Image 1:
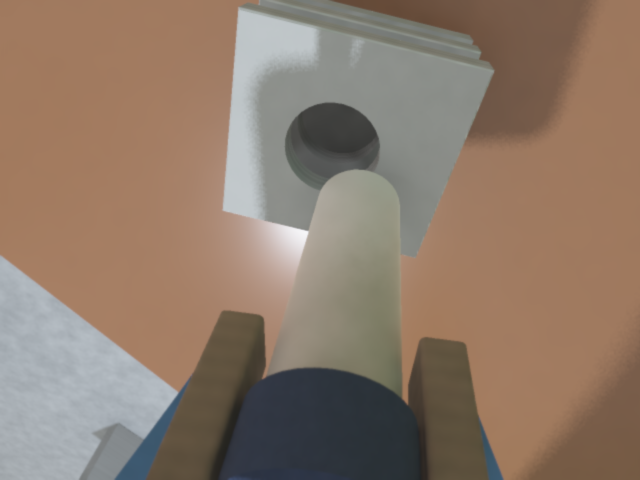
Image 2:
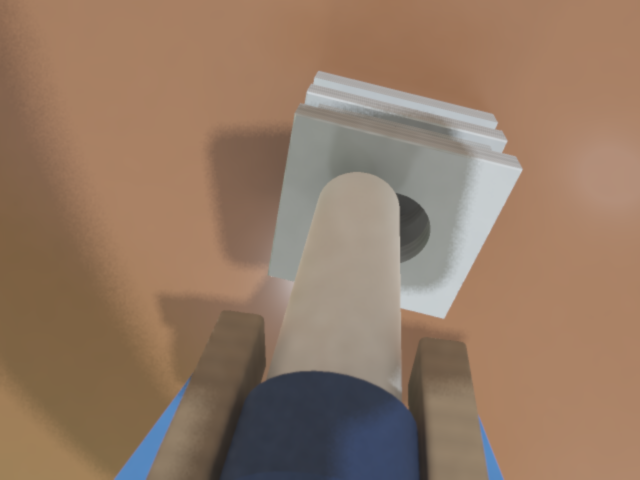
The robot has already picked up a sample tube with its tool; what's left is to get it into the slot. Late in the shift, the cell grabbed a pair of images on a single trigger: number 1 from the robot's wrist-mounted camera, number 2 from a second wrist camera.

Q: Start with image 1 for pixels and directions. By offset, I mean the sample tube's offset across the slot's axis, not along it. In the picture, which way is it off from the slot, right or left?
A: right
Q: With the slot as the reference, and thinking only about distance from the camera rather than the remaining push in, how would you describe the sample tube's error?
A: Further from the camera than the target
